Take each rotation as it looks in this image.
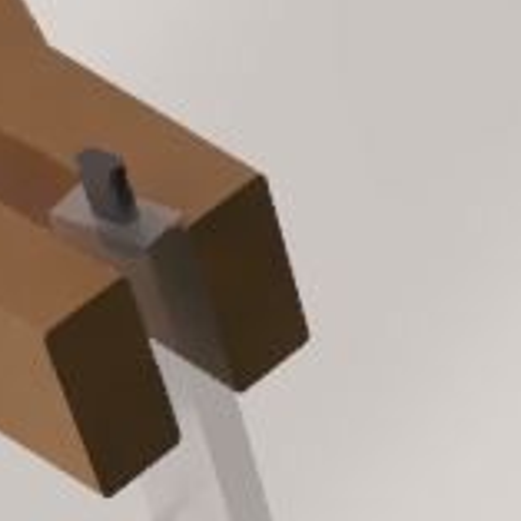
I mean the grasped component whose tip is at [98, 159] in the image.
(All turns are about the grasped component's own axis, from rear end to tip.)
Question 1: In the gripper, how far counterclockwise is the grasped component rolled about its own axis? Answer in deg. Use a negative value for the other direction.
10
